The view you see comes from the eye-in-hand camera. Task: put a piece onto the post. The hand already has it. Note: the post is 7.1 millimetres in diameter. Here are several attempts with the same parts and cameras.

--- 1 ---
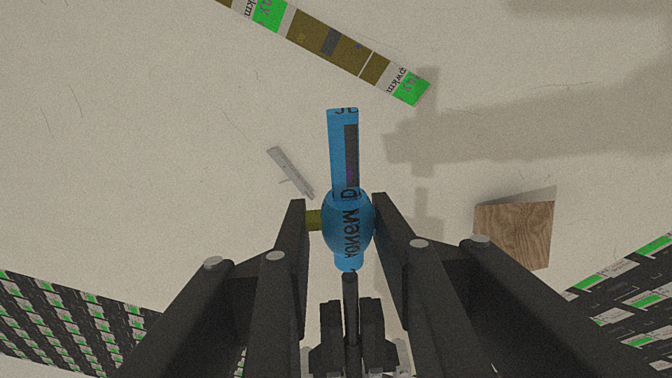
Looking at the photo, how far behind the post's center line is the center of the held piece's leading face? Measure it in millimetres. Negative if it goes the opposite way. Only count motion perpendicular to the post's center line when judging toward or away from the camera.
0
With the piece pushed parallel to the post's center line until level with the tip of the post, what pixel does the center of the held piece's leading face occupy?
(349, 276)
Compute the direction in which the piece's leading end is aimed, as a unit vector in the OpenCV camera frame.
[0.05, 0.80, 0.60]

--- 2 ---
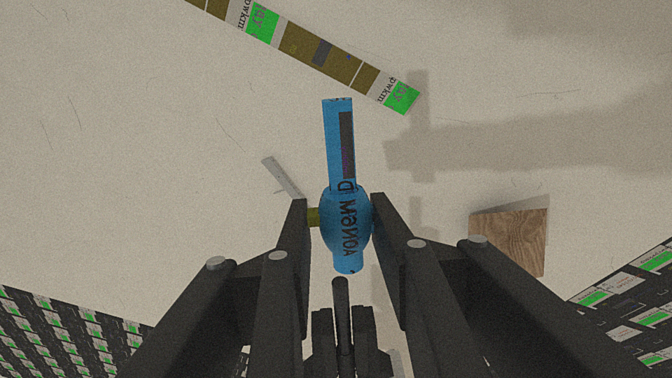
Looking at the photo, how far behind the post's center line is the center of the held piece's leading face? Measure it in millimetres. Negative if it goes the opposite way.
-2
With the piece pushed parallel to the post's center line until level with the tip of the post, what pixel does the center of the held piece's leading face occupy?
(349, 285)
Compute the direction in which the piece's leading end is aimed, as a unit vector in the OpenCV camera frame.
[0.07, 0.89, 0.45]

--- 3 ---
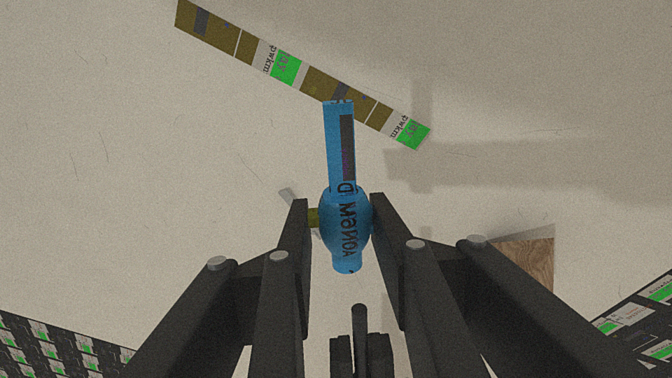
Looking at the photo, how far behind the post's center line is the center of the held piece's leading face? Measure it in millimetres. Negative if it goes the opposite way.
-1
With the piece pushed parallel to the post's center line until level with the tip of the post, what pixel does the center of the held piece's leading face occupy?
(350, 311)
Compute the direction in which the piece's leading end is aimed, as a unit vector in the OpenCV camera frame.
[0.06, 0.87, 0.49]

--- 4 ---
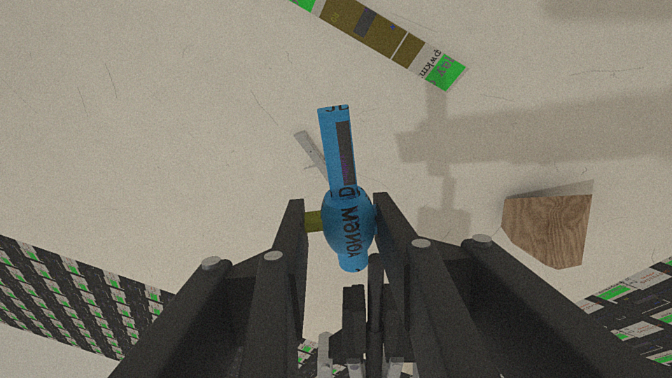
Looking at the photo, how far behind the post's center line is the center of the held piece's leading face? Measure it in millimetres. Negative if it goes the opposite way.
-4
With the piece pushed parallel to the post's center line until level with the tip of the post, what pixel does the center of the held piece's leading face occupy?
(353, 265)
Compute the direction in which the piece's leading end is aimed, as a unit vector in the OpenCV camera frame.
[0.12, 0.82, 0.56]

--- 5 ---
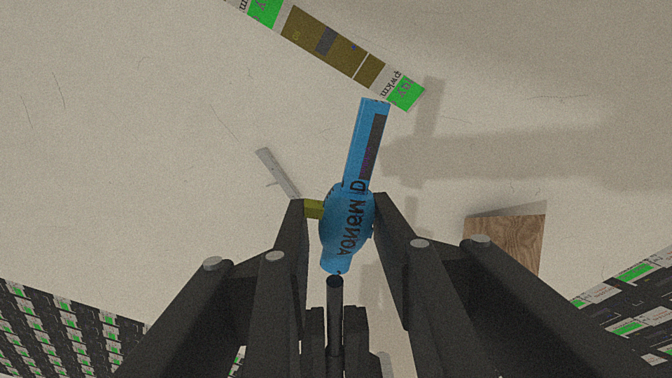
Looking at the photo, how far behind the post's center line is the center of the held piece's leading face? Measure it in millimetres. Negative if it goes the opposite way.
2
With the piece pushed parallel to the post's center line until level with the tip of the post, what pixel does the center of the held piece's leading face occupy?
(334, 277)
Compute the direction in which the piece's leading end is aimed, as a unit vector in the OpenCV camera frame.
[-0.21, 0.89, 0.40]

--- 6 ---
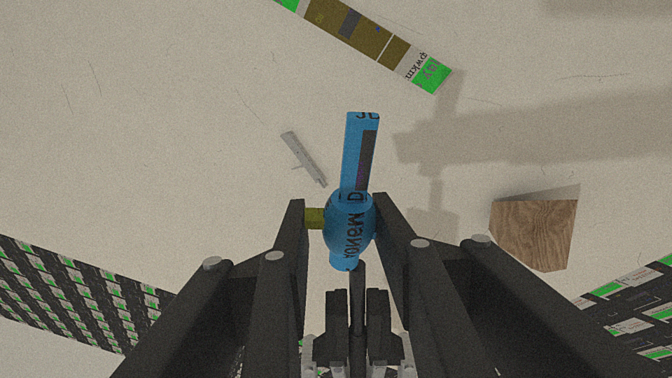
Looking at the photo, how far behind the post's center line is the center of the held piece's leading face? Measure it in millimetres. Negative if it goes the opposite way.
1
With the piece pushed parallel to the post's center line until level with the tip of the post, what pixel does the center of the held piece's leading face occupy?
(343, 264)
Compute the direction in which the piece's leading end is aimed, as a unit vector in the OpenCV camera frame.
[-0.07, 0.77, 0.63]
